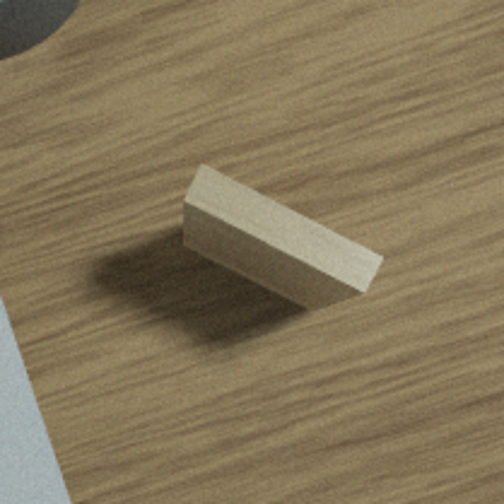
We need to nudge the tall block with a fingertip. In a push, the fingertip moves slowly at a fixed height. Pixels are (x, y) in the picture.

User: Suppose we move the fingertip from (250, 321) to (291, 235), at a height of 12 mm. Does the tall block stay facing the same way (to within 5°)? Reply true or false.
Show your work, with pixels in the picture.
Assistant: In the picture, it goes mostly up.
The center of mass is at (267, 250). Projected to the push's height, it's at (257, 262).
The push's line passes right of the center of mass.
Pushing up, right of the center of mass, turns it counterclockwise.
Answer: false
